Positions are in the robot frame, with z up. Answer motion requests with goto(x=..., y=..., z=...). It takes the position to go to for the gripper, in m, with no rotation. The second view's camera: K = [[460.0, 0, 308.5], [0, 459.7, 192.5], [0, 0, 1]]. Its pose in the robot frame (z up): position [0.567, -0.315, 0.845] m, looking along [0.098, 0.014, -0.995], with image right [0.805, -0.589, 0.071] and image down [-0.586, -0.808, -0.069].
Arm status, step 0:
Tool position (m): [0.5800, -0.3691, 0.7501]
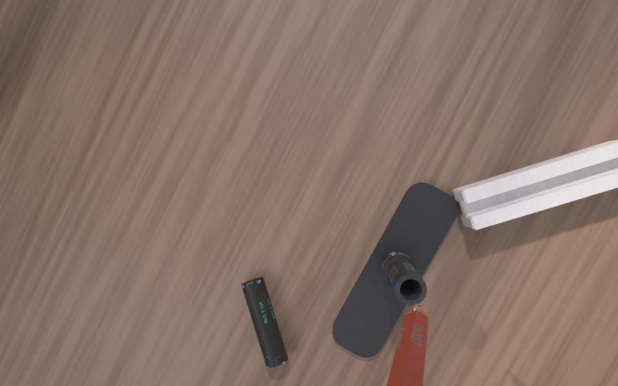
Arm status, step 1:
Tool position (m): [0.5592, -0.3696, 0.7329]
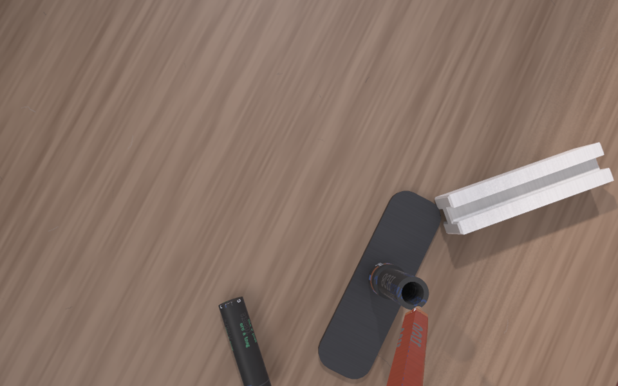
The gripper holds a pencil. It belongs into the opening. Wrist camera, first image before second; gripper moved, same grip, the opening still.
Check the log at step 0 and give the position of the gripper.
[0.5800, -0.3691, 0.7501]
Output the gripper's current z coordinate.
0.7329 m
